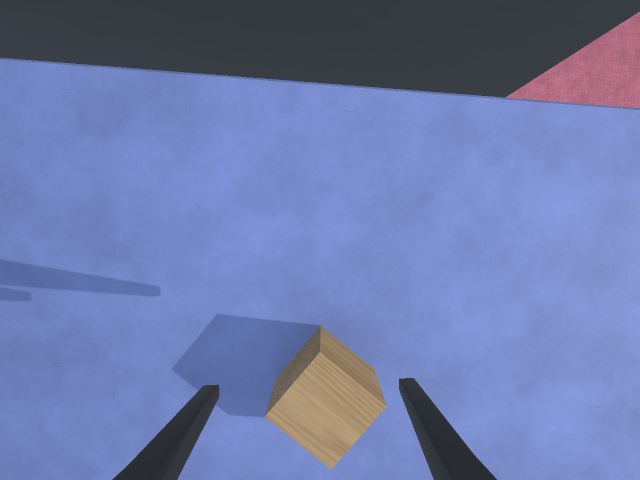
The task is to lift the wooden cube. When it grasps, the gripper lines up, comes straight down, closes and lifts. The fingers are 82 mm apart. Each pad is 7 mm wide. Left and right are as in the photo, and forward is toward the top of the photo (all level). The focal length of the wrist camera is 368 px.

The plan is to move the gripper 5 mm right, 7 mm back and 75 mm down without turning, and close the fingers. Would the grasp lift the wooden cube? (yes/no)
no

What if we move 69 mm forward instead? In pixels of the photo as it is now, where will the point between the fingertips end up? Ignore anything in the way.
(308, 236)

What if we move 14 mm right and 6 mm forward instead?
(340, 374)

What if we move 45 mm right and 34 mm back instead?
(407, 458)

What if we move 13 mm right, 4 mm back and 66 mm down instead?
(333, 345)

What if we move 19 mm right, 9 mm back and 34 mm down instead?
(346, 374)

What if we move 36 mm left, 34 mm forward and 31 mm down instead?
(244, 297)

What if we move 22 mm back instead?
(308, 434)
